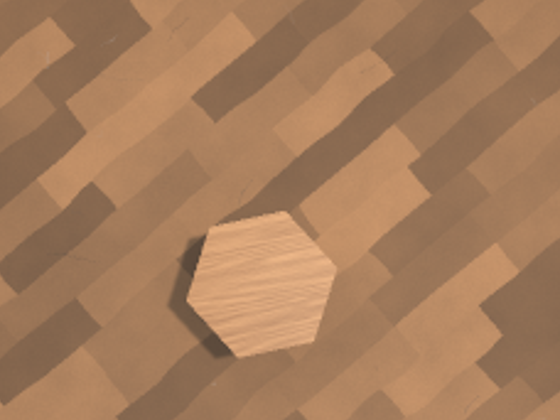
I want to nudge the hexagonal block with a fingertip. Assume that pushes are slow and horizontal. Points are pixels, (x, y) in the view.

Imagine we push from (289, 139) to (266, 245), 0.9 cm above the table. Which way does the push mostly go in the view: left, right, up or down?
down

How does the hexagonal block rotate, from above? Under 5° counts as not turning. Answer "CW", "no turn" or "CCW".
no turn
